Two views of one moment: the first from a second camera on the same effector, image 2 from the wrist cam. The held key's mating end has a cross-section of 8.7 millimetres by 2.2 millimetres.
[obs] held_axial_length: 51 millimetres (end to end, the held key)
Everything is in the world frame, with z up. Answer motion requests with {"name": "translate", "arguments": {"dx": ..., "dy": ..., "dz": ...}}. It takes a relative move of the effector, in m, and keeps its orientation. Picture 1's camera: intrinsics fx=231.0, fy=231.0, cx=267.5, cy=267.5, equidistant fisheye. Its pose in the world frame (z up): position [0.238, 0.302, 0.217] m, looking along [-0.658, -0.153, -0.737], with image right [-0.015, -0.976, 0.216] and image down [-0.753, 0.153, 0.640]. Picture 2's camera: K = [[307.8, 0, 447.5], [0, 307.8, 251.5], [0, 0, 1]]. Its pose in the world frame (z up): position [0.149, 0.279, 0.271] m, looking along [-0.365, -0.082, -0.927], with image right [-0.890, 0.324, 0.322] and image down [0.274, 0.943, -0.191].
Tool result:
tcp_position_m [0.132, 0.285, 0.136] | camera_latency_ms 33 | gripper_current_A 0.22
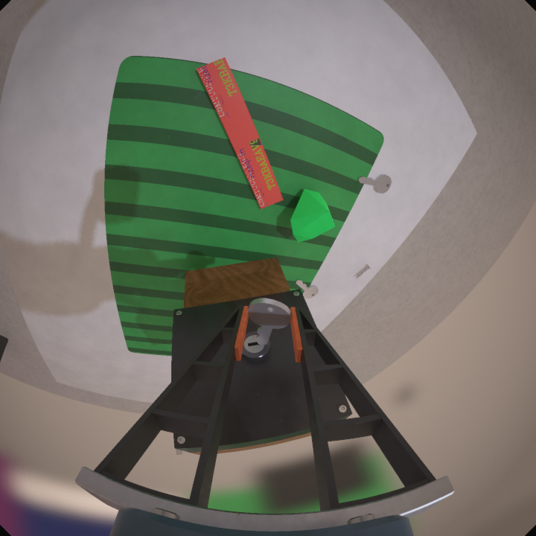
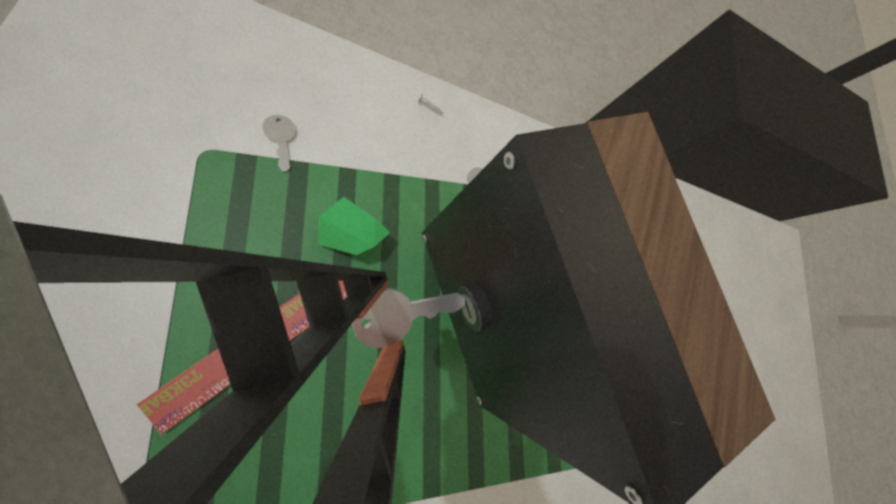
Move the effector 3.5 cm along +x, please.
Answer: {"name": "translate", "arguments": {"dx": 0.035, "dy": 0.000, "dz": 0.000}}
